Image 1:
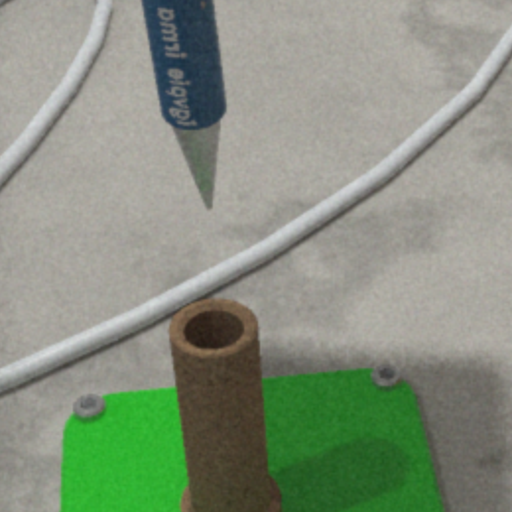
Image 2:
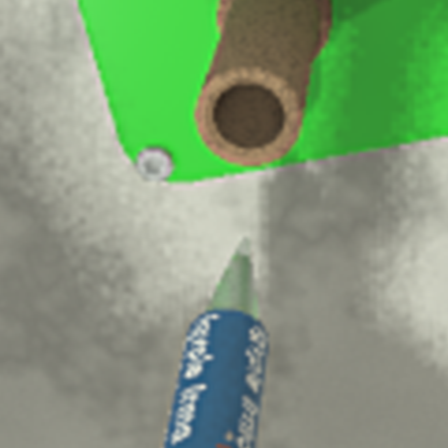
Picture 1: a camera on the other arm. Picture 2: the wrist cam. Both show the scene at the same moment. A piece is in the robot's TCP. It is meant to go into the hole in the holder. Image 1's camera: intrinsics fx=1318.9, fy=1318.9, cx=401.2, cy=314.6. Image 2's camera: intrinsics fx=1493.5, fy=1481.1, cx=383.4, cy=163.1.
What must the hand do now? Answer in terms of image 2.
Tilt the piece's rear end 9° toward the viewer, pivoting on its leading end. Shift the piece 3.2 mm to the left and 4.0 mm toward the viewer. Then push it straight in.
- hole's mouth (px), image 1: [213, 325]
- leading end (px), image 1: [209, 207]
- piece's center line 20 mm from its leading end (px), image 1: [193, 103]
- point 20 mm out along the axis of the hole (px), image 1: [203, 227]
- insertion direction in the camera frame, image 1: [-0.02, 0.76, 0.66]
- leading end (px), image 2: [245, 239]
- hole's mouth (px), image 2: [248, 118]
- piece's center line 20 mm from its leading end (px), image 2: [227, 345]
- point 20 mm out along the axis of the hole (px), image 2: [232, 179]
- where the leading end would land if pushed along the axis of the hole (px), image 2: [265, 150]
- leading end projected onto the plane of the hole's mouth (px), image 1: [222, 345]

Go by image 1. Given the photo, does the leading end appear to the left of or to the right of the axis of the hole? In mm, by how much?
1.1 mm right

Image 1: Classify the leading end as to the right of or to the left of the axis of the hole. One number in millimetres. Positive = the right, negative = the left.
1.1
